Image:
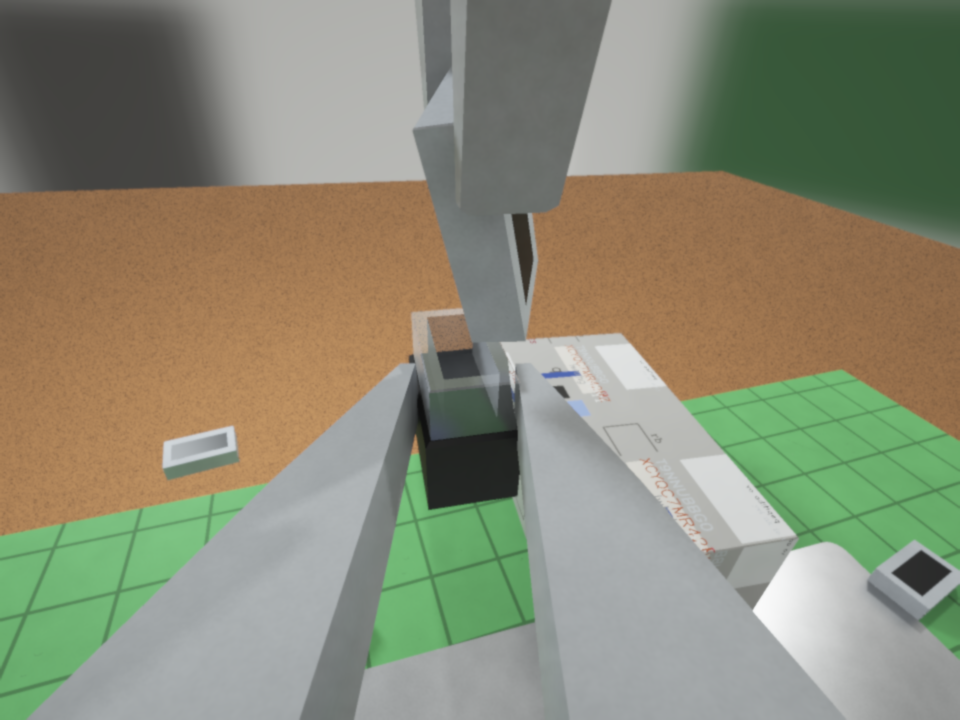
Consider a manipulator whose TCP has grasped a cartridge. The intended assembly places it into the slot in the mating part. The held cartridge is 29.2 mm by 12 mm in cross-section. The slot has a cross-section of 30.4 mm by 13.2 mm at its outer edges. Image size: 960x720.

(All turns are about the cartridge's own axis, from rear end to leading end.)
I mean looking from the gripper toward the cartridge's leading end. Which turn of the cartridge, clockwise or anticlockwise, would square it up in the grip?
Anticlockwise
